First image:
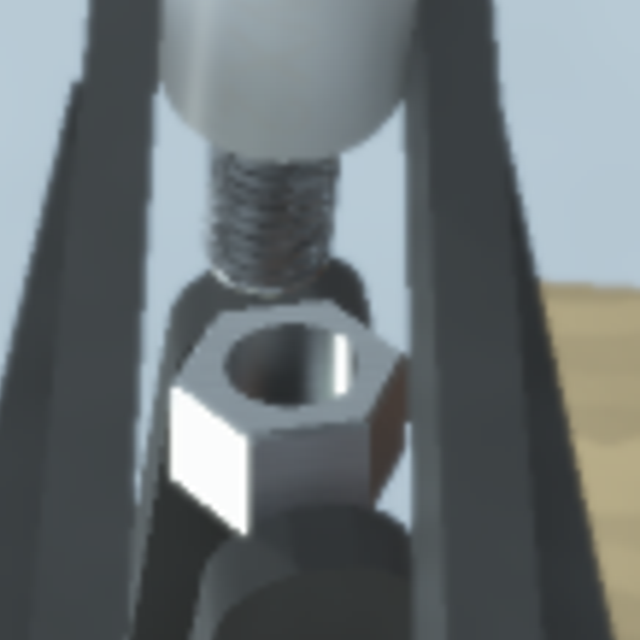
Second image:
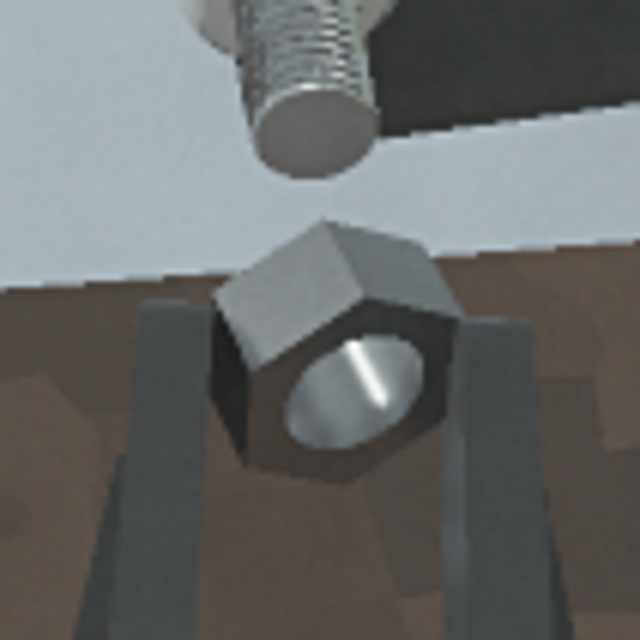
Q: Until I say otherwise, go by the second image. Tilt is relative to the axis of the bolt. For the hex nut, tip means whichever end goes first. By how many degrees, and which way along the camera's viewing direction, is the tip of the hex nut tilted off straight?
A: 3.5° toward the camera
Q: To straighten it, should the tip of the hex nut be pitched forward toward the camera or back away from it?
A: The tip should be pitched back away from the camera.
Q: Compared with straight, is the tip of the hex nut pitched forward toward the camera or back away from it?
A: The tip is pitched forward toward the camera.
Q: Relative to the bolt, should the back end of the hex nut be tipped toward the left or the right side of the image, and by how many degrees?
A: Toward the left side, 15.1 degrees
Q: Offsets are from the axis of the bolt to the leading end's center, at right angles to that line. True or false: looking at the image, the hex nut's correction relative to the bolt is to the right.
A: True
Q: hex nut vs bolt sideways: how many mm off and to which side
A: 1.3 mm, left
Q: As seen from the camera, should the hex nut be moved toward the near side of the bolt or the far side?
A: near
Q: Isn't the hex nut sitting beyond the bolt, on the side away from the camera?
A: Yes
